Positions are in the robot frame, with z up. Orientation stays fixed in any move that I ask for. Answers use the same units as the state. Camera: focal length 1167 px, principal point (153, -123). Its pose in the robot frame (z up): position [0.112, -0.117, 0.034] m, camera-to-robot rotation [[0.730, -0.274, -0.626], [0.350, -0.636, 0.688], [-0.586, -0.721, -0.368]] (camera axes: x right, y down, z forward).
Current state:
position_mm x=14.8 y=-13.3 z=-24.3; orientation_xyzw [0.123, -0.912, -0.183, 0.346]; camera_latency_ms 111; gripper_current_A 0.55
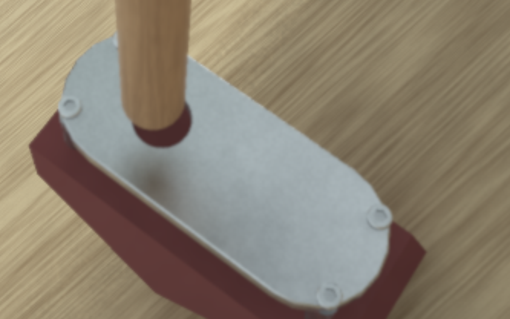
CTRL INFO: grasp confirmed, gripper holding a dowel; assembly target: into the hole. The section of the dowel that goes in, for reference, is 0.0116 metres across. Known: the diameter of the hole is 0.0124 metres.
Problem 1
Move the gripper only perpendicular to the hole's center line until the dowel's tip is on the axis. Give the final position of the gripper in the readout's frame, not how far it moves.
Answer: x=15.6 y=-8.3 z=-23.1
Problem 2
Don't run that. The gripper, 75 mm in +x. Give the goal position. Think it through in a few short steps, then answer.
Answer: Now at x=14.8 y=-13.3 z=-24.3
Move by x=75.0 y=0.0 z=0.0
x: 14.8 + 75.0 = 89.8
y: -13.3 + 0.0 = -13.3
z: -24.3 + 0.0 = -24.3
Answer: x=89.8 y=-13.3 z=-24.3
